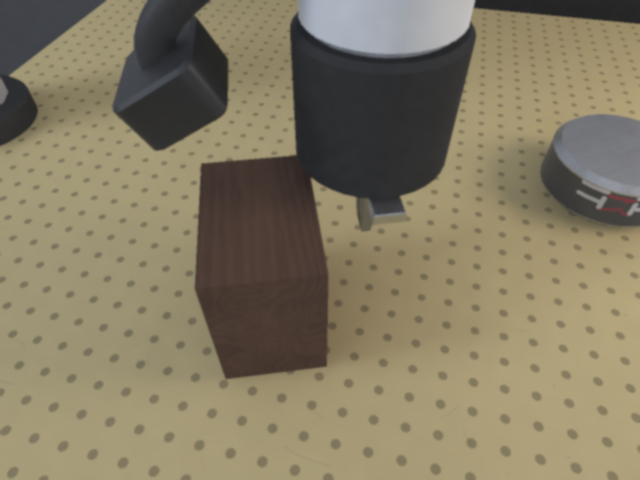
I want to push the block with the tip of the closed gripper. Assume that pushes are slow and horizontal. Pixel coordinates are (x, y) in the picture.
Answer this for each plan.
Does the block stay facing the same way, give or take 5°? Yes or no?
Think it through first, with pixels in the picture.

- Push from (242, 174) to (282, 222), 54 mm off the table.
Center of mass: (265, 267)
Looking along the push, its line passes 17 mm left of the center of mass.
Pushing on the left turns it clockwise.
Answer: No
